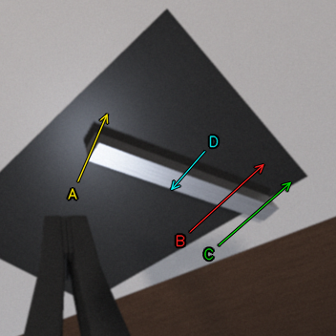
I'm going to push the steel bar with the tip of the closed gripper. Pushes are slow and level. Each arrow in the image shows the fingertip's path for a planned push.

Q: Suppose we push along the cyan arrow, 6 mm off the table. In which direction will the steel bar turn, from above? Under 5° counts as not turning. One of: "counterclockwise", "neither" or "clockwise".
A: counterclockwise
